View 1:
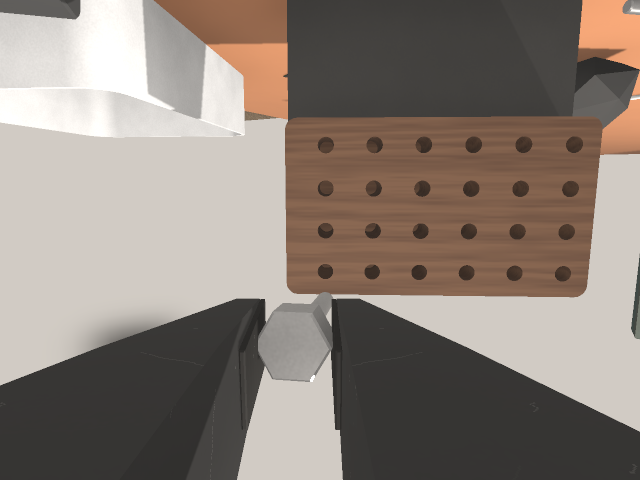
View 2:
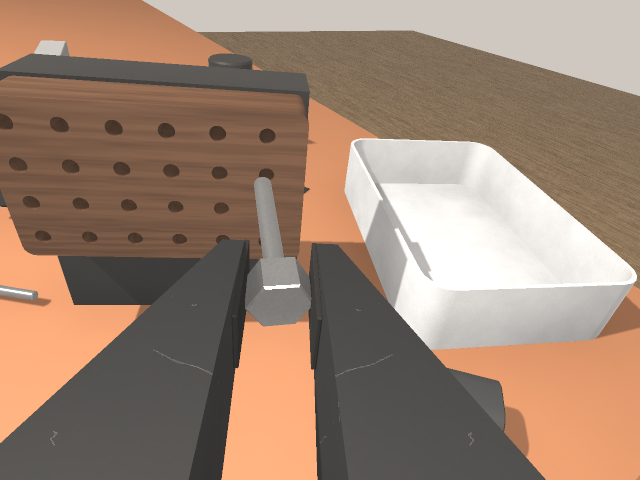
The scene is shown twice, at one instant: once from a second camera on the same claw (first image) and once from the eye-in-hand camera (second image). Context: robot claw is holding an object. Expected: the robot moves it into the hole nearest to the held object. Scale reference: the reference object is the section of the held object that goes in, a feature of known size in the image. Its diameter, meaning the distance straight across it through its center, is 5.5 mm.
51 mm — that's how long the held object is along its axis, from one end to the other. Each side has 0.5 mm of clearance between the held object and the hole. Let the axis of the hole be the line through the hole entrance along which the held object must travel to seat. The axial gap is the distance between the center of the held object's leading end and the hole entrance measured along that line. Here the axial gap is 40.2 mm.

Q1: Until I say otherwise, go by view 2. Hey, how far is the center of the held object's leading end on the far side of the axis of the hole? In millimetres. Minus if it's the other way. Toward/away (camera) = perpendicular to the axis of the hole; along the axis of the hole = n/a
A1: 0
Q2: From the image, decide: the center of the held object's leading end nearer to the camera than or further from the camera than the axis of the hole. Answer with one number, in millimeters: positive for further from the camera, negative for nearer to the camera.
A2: 0
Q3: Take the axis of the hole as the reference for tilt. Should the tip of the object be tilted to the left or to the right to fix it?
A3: The tip should be tilted to the right.
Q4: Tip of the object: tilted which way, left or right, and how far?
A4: 6° to the left
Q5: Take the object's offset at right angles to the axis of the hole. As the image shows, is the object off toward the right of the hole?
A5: No
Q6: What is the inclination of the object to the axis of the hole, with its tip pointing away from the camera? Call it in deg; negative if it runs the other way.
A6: -6
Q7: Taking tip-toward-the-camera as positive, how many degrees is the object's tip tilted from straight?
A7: 6 degrees
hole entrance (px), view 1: (325, 271)
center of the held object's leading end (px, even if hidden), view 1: (325, 300)
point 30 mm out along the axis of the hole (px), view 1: (323, 290)
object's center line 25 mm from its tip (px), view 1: (312, 317)
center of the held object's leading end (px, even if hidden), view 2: (262, 183)
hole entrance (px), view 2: (267, 136)
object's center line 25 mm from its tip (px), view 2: (269, 234)
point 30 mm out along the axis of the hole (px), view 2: (266, 169)
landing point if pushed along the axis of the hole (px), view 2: (264, 135)
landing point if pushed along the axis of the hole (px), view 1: (328, 272)
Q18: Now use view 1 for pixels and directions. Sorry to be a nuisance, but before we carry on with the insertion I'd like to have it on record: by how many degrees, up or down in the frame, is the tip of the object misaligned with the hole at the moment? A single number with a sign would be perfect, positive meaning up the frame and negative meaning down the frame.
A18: -6°
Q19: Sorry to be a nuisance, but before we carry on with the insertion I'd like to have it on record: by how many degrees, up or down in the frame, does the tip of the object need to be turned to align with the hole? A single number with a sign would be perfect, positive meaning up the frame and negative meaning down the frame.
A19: +6°
